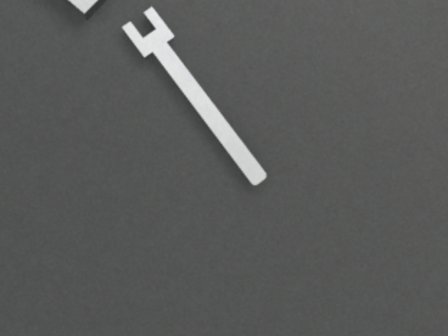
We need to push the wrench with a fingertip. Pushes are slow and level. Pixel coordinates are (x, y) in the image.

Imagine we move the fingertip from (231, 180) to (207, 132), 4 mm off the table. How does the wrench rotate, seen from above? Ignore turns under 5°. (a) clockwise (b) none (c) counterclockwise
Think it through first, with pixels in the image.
In the image, it goes mostly up.
The center of mass is at (190, 89).
The push's line passes through the center of mass.
Pushing up, through the center of mass, slides it with almost no turn.
Answer: b
